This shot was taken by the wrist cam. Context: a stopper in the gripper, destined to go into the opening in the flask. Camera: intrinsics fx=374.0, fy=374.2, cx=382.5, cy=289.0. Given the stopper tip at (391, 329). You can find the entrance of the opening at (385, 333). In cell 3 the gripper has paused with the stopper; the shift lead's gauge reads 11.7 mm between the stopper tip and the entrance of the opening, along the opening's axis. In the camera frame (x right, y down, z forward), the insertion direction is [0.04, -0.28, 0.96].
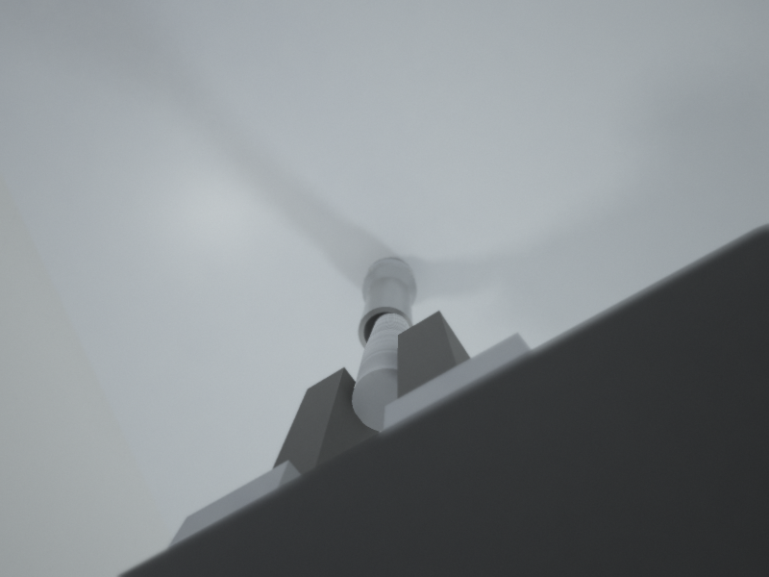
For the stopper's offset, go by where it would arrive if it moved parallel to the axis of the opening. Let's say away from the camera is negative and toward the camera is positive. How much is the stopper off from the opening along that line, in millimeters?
+6.3 mm
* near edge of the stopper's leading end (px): (392, 313)
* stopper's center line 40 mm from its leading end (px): (388, 394)
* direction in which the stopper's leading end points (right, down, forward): [0.04, -0.28, 0.96]
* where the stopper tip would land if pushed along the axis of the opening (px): (392, 317)
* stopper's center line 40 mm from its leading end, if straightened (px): (388, 394)
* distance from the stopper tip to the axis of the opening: 6.6 mm
